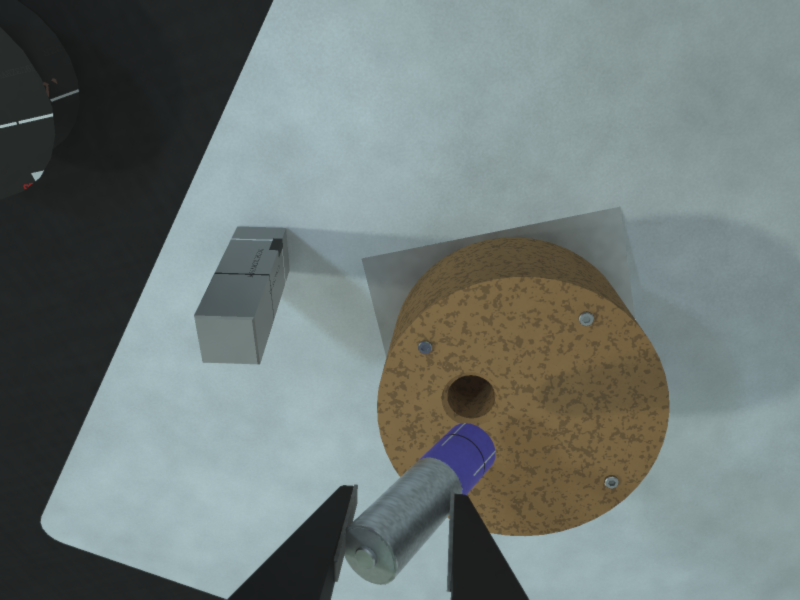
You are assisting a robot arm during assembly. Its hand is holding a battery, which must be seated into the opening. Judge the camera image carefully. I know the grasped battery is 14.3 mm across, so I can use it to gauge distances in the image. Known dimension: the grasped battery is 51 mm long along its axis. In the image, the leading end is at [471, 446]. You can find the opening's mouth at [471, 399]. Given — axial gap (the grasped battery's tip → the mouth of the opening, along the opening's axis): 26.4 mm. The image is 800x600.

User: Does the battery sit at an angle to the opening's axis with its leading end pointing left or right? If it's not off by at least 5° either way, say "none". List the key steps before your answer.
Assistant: Leading end at [471, 446]
50 mm back along its center line: [367, 555]
If it were straight, that would be at [474, 577]
The difference has a component of 107.7 px left
At about 4.88 px/mm, that's 107.7 / 4.88 = 22.1 mm
Its back end leans asin(22.1 / 50) = 26° that way, so its leading end points right
=> Right
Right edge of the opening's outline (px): [495, 399]
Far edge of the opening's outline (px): [471, 421]
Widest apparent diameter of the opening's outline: 48 px
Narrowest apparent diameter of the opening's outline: 43 px
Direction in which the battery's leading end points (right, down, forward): [0.52, -0.28, 0.81]
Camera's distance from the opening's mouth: 21.0 cm
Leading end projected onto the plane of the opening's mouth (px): [470, 401]
